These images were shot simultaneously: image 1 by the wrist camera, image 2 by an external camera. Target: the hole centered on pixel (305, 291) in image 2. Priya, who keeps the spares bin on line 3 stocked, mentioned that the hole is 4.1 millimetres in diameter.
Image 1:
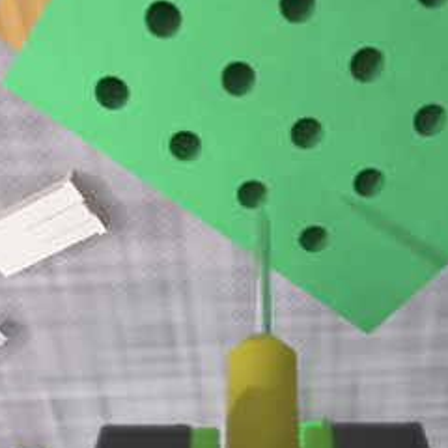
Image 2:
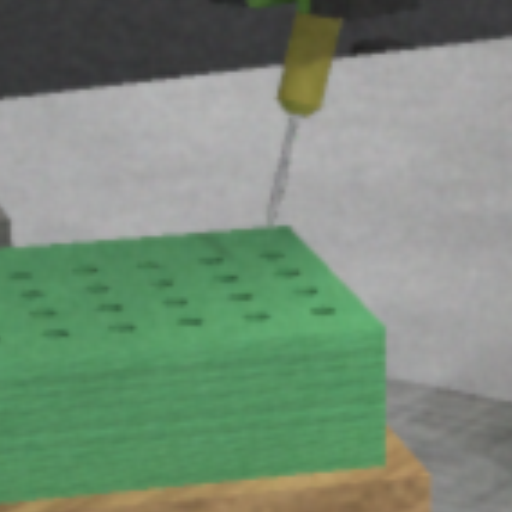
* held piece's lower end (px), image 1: (261, 203)
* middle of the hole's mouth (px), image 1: (185, 146)
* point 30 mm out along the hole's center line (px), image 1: (169, 286)
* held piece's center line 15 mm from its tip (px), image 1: (261, 312)
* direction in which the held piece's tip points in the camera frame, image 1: [0.00, -0.90, 0.44]
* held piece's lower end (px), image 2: (270, 227)
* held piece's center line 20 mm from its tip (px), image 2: (298, 106)
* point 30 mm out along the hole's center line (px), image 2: (303, 108)
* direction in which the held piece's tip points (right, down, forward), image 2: [-0.23, 0.97, -0.05]
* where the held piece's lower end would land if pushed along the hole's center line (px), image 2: (270, 277)
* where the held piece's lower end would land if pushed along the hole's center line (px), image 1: (260, 169)
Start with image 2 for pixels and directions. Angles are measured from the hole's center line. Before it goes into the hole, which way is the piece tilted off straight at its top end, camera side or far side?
Far side
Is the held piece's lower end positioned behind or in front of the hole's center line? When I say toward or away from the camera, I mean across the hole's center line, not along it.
behind
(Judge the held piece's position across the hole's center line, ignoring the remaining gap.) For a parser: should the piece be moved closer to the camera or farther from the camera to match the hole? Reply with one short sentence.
It should be moved closer to the camera.
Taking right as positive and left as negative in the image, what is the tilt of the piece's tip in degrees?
-14°
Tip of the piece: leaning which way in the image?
Left
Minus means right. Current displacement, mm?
5.4 mm
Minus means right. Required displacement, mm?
-5.4 mm
